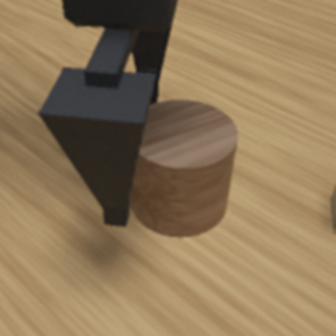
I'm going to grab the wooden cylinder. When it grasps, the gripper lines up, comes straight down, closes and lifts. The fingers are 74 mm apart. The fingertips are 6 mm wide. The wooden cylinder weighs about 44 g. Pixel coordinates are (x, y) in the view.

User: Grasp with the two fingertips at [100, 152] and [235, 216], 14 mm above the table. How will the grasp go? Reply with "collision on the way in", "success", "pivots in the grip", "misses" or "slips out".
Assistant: success
